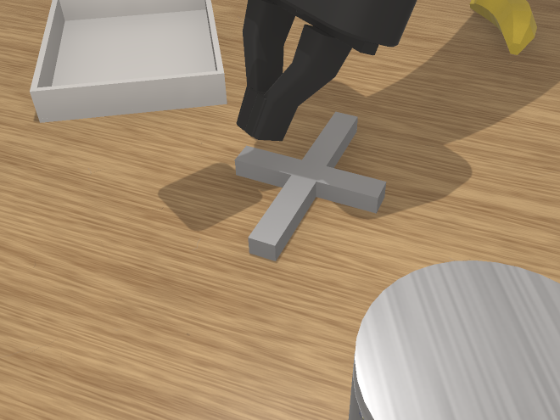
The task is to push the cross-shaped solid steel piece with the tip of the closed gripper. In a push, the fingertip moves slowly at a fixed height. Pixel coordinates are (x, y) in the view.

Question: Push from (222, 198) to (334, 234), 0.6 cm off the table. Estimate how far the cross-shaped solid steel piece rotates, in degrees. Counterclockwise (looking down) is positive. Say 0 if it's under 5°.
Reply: 43
